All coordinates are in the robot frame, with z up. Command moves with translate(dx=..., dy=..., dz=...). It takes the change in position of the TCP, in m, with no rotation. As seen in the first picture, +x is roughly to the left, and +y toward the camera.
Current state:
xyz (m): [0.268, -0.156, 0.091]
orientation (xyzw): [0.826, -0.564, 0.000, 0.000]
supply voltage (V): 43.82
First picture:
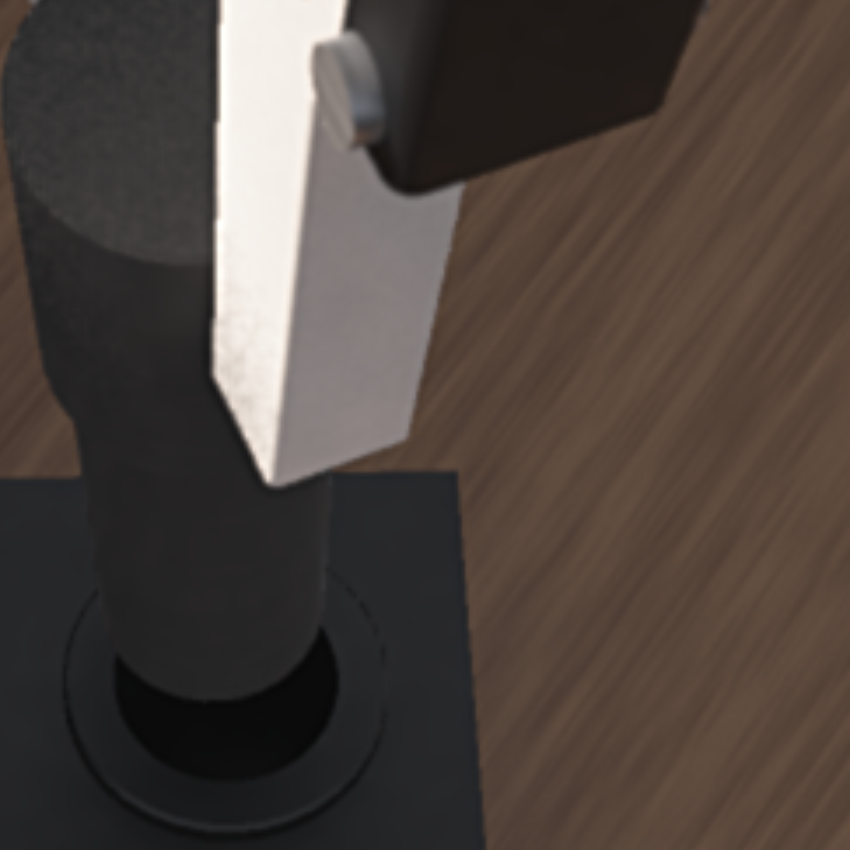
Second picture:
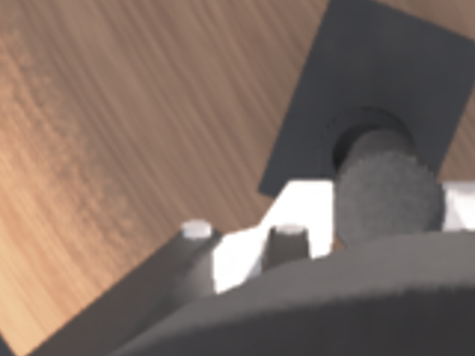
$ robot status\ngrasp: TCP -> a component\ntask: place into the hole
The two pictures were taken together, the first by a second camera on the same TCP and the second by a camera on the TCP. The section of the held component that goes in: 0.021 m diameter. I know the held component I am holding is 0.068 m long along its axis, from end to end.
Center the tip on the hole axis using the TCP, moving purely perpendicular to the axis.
translate(dx=-0.001, dy=0.004, dz=0.000)

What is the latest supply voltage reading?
43.82 V
